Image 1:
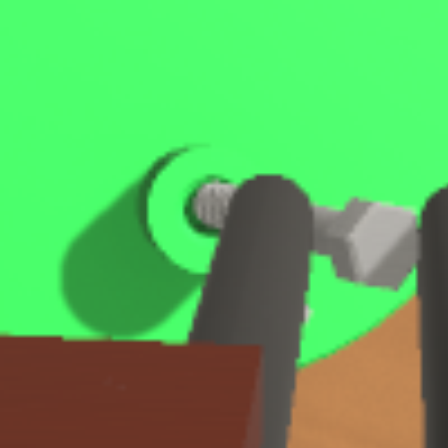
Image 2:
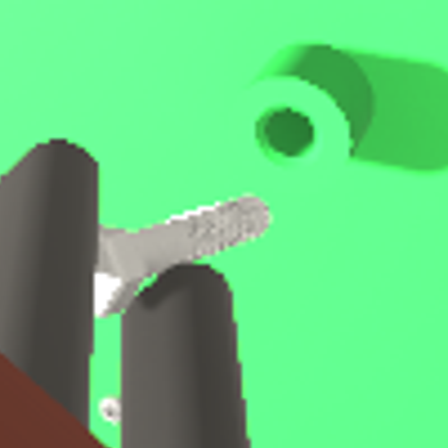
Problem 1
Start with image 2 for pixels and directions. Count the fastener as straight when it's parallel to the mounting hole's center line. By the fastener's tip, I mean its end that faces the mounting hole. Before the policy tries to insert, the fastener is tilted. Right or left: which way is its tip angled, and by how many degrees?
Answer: Right, 10 degrees
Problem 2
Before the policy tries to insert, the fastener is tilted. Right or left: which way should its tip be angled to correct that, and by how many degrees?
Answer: Left, 10 degrees
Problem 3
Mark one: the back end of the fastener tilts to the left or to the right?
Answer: left
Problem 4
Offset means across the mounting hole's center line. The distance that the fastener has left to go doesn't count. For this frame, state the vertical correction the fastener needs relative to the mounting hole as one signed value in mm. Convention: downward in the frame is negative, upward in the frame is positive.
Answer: +2.7 mm
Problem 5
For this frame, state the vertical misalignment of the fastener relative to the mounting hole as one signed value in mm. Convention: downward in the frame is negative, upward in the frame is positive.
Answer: -2.7 mm
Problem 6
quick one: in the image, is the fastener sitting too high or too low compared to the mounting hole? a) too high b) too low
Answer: b
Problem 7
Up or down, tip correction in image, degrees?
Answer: Up 15°
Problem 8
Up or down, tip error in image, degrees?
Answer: Down 15°
